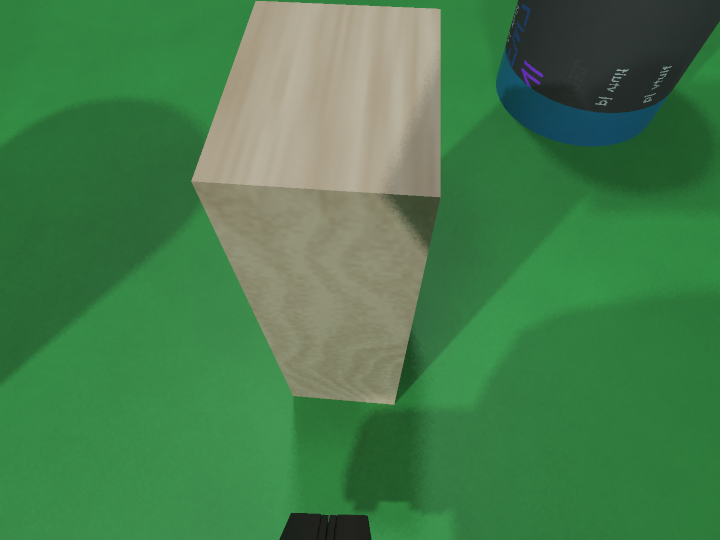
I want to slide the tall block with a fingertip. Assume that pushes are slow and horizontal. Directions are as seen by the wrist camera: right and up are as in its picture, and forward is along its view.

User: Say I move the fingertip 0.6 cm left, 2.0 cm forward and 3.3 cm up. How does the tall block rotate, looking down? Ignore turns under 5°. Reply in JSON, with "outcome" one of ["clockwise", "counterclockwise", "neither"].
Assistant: {"outcome": "clockwise"}

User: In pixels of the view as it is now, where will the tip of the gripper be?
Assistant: (308, 349)

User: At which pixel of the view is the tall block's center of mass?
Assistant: (344, 260)
